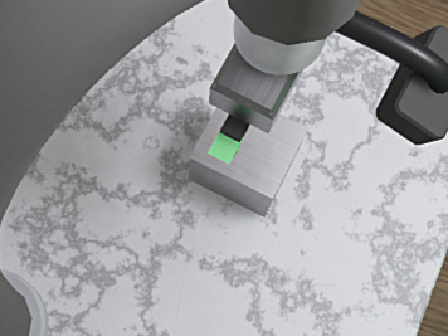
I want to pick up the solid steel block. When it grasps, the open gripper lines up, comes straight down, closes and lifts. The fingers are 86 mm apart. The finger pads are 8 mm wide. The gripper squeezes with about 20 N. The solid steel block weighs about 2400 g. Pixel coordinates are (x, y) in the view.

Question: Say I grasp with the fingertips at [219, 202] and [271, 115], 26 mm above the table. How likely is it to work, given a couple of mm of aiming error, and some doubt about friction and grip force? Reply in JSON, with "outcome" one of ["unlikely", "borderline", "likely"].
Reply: {"outcome": "borderline"}
